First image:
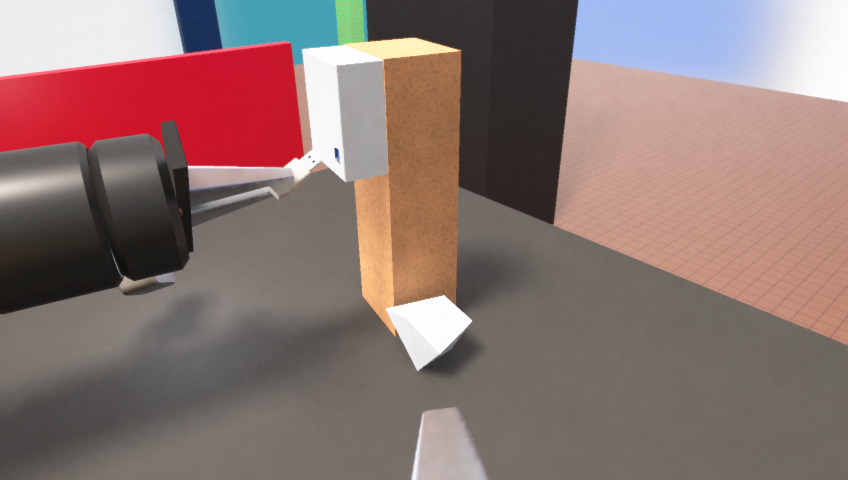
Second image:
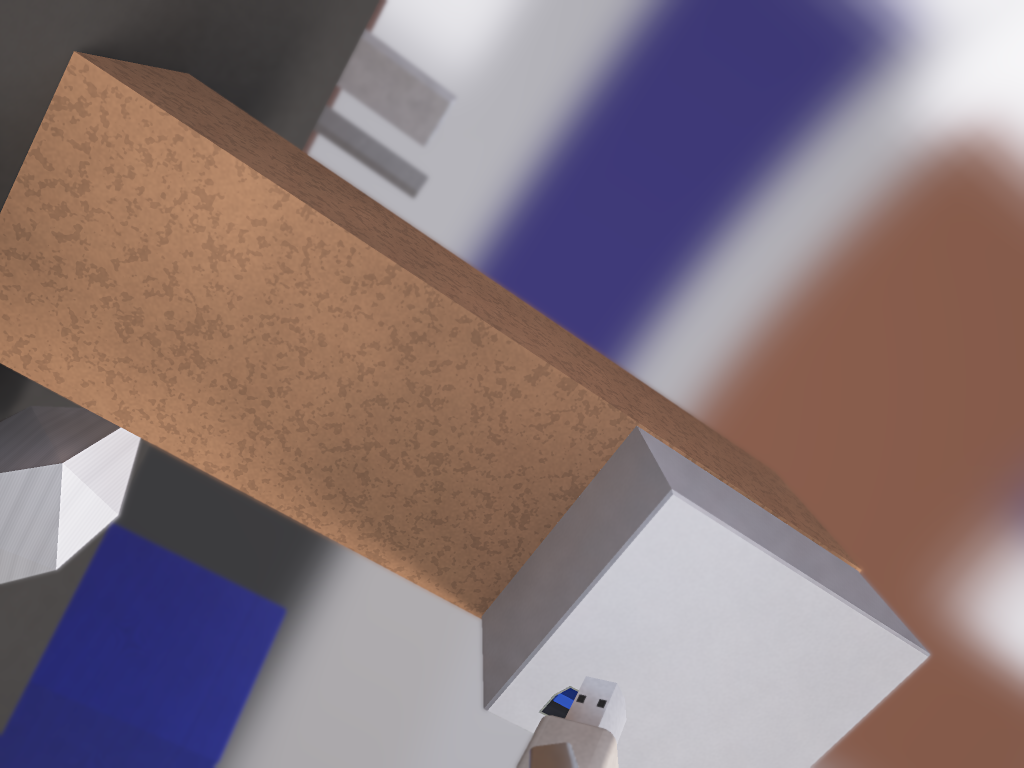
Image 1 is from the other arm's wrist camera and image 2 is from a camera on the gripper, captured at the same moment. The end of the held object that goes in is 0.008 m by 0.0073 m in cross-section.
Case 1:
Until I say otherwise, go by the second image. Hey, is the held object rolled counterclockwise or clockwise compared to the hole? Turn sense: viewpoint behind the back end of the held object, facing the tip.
Counterclockwise
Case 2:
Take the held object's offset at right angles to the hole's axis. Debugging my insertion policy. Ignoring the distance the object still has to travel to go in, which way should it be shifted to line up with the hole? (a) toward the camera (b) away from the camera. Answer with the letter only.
b
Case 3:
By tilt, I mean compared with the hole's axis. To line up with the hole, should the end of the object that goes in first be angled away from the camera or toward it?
toward
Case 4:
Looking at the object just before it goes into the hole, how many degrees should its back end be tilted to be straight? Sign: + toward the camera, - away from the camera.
-8°
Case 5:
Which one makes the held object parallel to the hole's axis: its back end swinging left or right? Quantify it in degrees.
27 deg right
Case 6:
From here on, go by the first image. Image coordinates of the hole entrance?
(337, 155)
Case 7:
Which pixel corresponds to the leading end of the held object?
(318, 155)
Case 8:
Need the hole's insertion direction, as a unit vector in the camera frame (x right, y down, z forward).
[0.88, -0.23, 0.42]
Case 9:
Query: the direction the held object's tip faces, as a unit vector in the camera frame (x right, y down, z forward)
[0.66, -0.65, 0.37]
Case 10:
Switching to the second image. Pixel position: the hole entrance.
(570, 707)
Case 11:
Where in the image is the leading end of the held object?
(603, 696)
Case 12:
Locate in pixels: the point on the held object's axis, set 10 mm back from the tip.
(584, 738)
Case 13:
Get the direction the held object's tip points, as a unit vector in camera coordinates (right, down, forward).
[0.42, -0.28, 0.86]
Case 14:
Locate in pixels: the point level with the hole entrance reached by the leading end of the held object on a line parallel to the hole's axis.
(595, 663)
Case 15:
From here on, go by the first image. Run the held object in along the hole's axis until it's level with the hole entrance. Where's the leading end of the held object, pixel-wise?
(330, 153)
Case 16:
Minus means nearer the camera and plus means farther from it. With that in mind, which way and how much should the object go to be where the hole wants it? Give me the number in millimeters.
-10.9 mm
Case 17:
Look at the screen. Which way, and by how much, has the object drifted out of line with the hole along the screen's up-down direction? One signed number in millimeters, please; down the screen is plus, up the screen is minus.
-1.5 mm
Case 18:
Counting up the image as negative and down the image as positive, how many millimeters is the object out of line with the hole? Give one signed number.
-1.5 mm
